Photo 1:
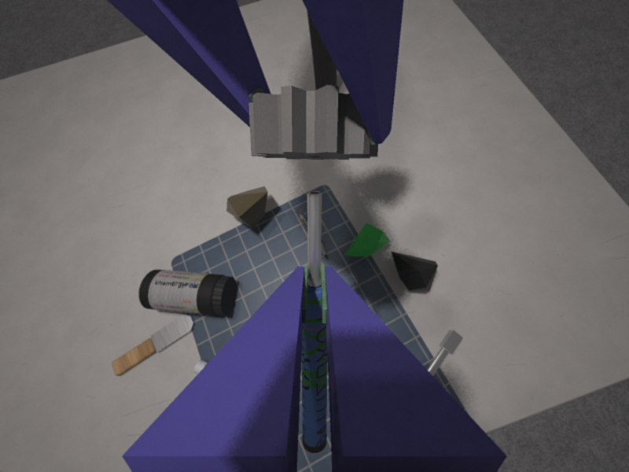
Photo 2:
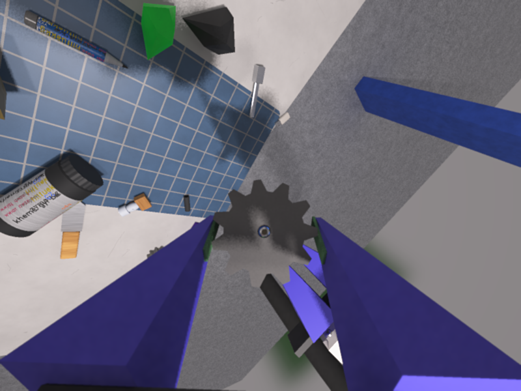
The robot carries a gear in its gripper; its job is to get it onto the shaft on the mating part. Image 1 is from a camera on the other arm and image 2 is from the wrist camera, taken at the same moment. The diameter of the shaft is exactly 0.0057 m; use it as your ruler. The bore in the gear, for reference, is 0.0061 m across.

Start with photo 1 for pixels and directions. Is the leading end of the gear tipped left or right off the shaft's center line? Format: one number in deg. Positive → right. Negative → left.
-1

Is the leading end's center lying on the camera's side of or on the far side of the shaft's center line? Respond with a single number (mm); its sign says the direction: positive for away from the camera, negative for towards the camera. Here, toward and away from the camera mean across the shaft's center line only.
0.0
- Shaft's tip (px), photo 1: [314, 191]
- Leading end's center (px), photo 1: [314, 156]
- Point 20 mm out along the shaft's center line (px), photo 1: [314, 139]
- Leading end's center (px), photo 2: [264, 231]
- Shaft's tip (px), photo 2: [264, 231]
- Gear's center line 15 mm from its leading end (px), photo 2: [264, 231]
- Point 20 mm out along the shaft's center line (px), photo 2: [263, 231]
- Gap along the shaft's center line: 13.5 mm
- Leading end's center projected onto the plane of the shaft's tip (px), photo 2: [264, 231]
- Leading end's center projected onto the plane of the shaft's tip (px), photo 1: [314, 191]

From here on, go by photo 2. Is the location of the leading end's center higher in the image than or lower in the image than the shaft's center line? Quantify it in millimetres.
0.0 mm
